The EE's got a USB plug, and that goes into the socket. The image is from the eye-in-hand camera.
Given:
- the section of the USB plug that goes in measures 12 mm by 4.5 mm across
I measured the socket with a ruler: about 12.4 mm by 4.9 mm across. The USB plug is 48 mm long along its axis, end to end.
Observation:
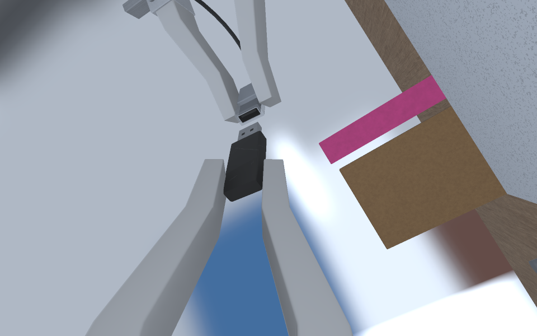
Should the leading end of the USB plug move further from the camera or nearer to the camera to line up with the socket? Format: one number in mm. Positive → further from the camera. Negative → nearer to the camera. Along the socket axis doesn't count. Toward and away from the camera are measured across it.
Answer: -0.7

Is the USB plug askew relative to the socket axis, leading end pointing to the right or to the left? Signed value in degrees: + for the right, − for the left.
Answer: 0

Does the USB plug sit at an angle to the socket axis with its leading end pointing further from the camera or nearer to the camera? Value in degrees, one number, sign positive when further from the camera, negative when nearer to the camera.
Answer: 1

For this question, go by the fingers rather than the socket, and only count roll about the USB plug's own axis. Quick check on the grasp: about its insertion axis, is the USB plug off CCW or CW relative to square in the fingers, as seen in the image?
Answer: CCW
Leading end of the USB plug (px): (250, 129)
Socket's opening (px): (249, 115)
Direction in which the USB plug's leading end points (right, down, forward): [0.02, -0.64, 0.77]
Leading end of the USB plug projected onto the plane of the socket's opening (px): (252, 116)
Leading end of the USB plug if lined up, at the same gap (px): (247, 127)
